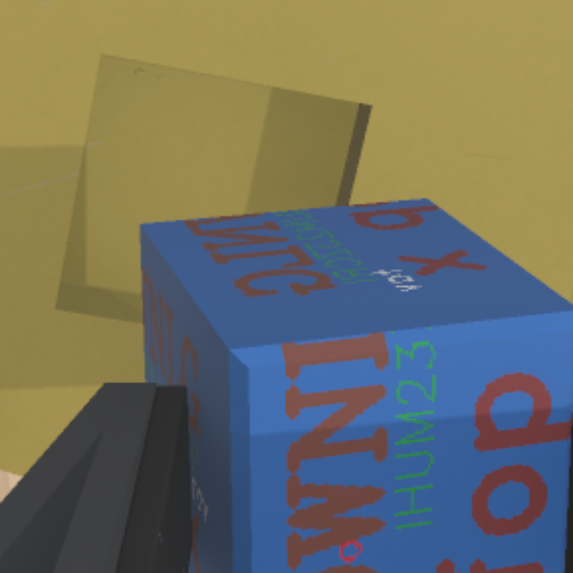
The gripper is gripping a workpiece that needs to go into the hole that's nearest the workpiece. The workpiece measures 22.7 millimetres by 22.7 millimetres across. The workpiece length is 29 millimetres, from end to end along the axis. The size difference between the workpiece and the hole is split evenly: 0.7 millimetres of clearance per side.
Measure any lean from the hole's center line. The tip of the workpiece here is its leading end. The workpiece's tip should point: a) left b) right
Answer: b
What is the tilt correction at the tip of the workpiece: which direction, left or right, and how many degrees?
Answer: Right, 12°
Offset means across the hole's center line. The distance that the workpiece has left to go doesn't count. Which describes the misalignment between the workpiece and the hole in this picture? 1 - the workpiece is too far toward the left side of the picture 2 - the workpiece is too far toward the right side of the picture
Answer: 2
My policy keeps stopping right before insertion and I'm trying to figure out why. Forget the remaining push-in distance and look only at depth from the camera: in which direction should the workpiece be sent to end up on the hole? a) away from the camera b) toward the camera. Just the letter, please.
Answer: b
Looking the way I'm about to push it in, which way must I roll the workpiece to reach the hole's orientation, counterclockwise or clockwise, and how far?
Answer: Clockwise, 12°.
